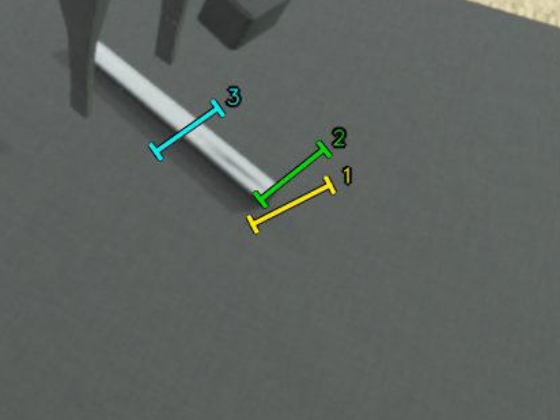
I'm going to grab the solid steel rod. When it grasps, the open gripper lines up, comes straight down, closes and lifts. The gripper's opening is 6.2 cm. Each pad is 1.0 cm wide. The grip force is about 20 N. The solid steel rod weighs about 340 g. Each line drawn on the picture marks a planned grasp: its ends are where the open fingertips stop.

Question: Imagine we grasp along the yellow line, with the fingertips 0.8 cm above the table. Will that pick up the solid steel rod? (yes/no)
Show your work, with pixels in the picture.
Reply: Open fingertips: (252, 224) and (329, 185)
Way in: clear.
Between the pads: nothing. They close 0.5 cm to the side of it.
Answer: no
